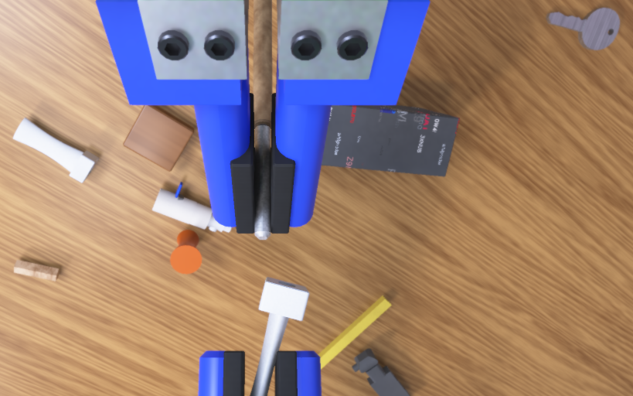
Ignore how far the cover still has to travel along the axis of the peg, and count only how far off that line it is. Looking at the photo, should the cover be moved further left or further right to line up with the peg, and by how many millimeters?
Further left, 7 mm
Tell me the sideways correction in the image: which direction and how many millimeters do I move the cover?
Left, 7 mm
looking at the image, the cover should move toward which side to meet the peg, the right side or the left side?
the left side
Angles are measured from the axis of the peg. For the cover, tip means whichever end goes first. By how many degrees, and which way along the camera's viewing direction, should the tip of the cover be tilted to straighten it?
13.6° away from the camera
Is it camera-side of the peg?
No.
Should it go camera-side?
Yes.
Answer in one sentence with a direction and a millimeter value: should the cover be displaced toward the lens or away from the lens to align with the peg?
It should be displaced 9 mm toward the lens.
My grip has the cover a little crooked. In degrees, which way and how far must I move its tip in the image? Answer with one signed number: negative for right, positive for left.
14.8°
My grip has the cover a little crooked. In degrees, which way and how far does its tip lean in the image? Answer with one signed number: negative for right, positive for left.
-14.8°
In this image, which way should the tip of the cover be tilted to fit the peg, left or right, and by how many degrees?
Left, 14.8 degrees
